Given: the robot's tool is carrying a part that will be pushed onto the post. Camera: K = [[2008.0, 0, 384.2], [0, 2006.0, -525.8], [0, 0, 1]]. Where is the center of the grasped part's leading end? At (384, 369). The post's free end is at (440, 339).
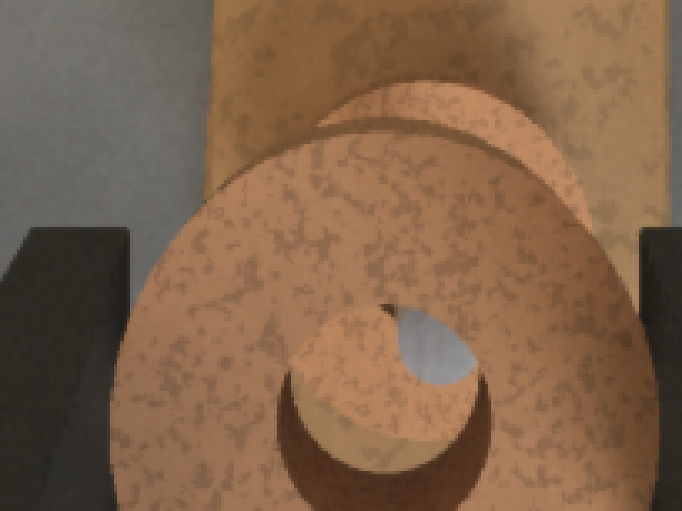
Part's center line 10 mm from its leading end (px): (384, 399)
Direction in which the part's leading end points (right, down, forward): [0.00, 0.25, 0.97]
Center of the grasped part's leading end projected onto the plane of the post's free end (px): (384, 329)
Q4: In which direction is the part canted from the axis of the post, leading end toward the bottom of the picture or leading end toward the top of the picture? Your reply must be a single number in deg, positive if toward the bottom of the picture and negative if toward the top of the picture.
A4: 1
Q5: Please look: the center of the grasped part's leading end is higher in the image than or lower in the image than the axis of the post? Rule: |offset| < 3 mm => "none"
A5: none
